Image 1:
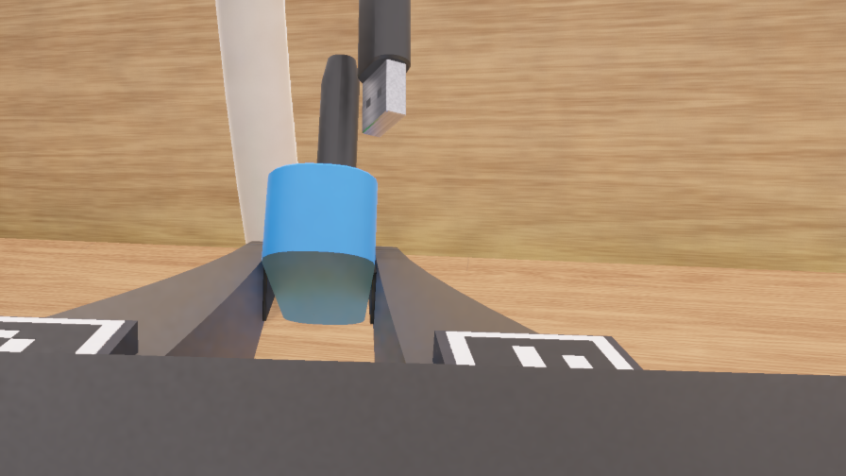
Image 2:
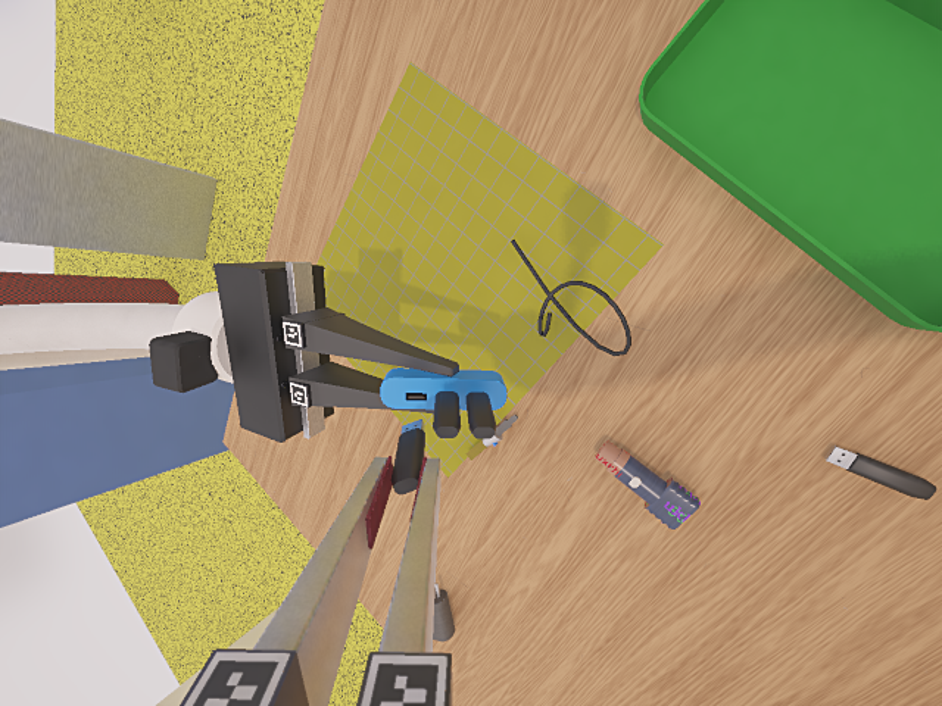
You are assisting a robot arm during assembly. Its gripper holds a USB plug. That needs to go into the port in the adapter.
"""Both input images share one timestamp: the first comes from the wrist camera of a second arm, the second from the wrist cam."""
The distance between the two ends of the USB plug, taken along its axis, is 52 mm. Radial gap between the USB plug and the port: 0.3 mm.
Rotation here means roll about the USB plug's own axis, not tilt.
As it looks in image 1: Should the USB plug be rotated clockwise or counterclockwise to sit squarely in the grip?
Counterclockwise
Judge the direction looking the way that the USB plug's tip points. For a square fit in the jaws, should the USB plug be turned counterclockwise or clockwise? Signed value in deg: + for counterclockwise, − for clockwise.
-21
